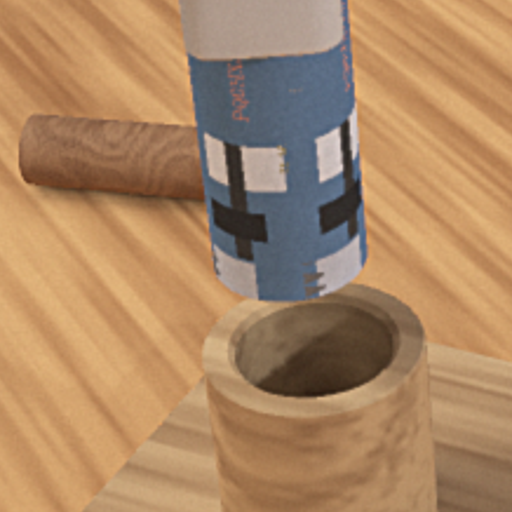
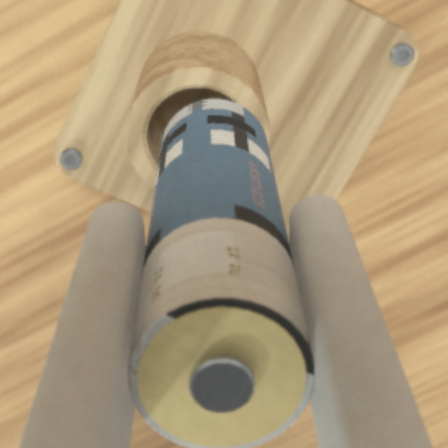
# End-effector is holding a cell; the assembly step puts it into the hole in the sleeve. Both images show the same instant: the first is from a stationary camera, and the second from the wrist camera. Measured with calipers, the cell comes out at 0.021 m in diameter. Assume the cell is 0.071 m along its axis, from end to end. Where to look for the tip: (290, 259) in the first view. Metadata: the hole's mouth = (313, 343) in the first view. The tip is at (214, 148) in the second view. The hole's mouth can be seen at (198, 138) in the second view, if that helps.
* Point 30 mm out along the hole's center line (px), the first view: (295, 158)
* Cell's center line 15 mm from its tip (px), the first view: (281, 165)
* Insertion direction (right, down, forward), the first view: [0.07, 0.86, 0.51]
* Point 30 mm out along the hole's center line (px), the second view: (197, 198)
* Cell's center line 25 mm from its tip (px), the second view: (216, 204)
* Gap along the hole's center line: 12.0 mm
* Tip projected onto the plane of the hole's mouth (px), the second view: (213, 128)
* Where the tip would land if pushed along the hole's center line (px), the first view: (298, 330)
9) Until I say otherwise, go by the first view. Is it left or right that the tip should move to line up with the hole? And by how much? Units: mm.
Right, 2.0 mm
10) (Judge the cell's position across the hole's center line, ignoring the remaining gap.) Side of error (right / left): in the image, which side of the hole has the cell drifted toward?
Left
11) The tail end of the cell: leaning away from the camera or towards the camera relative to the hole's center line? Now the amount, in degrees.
0°
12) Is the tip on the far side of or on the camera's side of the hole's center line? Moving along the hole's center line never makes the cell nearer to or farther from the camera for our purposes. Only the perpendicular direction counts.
Far side
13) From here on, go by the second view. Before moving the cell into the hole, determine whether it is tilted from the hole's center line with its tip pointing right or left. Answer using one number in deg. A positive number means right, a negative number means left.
0
